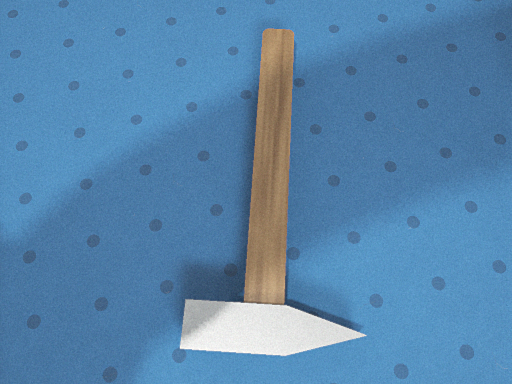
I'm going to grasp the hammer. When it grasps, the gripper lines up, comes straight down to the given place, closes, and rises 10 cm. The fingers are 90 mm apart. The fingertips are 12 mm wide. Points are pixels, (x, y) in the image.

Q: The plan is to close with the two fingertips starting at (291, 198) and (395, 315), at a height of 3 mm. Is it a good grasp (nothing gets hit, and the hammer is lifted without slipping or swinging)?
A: No
